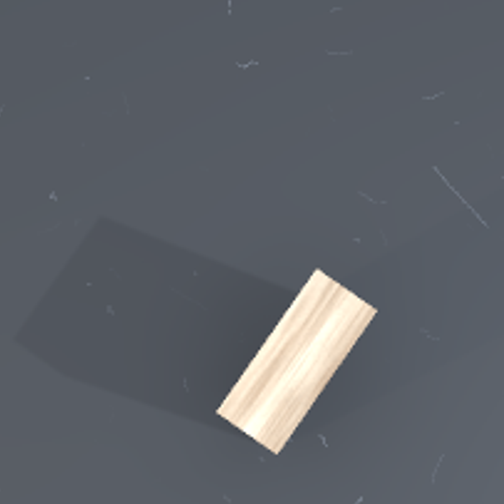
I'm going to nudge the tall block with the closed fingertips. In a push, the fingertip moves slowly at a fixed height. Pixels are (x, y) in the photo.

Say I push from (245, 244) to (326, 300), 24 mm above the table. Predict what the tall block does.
It slides, and turns clockwise by about 15° (seen from above).
